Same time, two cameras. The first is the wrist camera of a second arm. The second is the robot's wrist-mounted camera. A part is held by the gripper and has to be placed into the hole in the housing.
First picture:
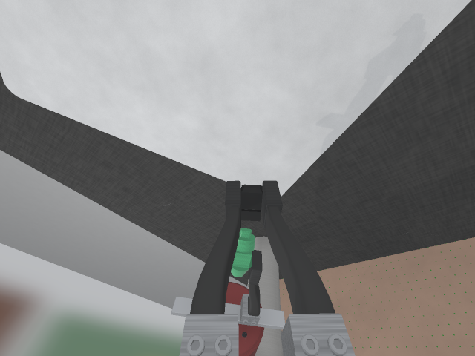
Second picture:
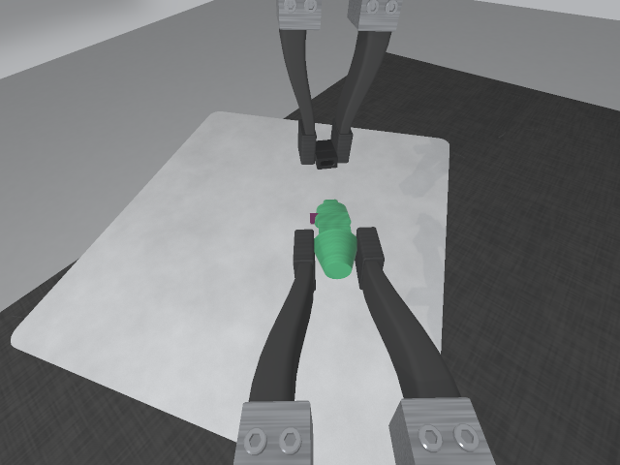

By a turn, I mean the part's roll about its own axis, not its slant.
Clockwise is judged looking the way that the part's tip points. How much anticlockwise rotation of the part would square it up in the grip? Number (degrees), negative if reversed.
0
